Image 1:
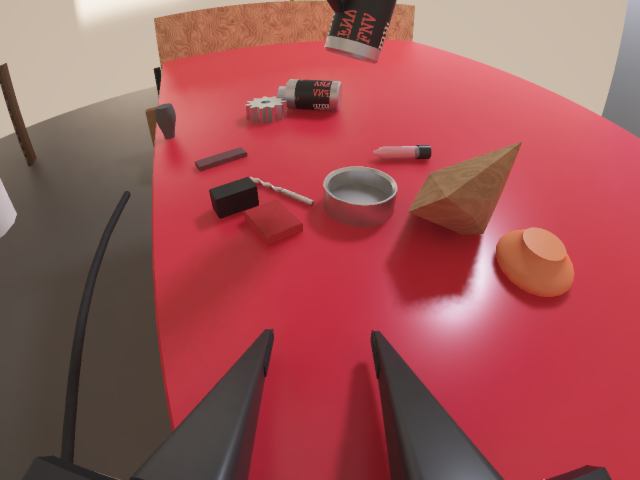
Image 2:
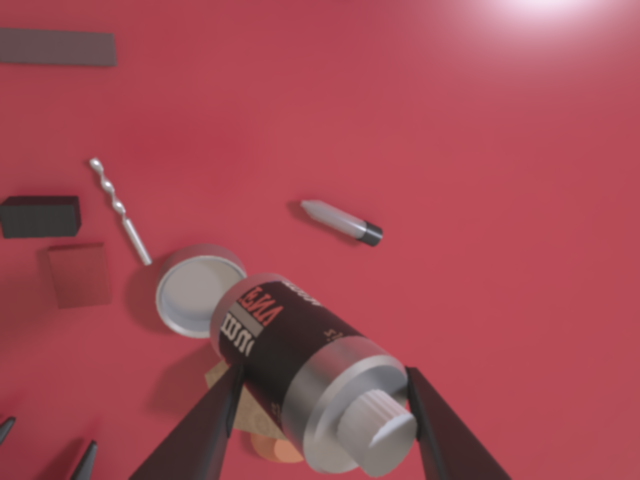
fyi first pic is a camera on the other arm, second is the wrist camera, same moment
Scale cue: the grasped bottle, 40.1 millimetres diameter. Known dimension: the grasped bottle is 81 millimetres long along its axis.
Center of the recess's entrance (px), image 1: (360, 183)
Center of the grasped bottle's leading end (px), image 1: (350, 56)
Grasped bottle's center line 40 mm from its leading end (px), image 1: (365, 6)
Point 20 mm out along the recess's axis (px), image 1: (362, 159)
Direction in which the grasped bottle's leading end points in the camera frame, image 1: [-0.26, 0.84, 0.47]
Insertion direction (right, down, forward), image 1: [0.00, 0.76, 0.65]
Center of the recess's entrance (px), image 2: (204, 298)
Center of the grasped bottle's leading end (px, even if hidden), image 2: (253, 316)
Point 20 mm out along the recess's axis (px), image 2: (207, 316)
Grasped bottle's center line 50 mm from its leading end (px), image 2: (325, 384)
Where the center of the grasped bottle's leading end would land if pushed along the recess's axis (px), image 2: (229, 239)
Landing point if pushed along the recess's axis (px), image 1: (346, 159)
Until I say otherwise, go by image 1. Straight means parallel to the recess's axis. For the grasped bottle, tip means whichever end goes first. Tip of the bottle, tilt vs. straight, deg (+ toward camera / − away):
13°
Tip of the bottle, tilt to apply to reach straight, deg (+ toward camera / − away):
-13°
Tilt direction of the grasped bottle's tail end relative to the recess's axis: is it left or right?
Right
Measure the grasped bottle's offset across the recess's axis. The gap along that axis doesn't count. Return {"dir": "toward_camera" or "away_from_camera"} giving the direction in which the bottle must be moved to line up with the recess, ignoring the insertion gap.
{"dir": "toward_camera"}
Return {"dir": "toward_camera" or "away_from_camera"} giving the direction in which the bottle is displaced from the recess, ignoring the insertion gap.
{"dir": "away_from_camera"}
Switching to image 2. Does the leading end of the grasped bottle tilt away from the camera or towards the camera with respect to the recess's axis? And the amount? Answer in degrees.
Towards, 2 deg
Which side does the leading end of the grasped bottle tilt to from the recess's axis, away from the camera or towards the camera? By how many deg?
Towards, 2 deg
